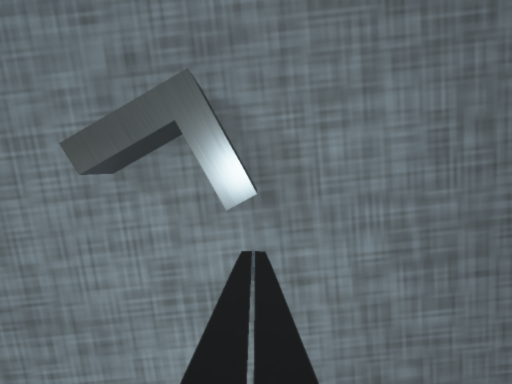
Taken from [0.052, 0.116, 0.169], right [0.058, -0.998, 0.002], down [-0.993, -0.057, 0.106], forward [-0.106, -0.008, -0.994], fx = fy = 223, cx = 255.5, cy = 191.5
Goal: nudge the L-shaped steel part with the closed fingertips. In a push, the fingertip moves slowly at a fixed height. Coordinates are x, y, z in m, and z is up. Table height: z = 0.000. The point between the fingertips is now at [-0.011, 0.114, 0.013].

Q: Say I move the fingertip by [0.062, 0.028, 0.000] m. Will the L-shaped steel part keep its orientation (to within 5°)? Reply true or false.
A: false
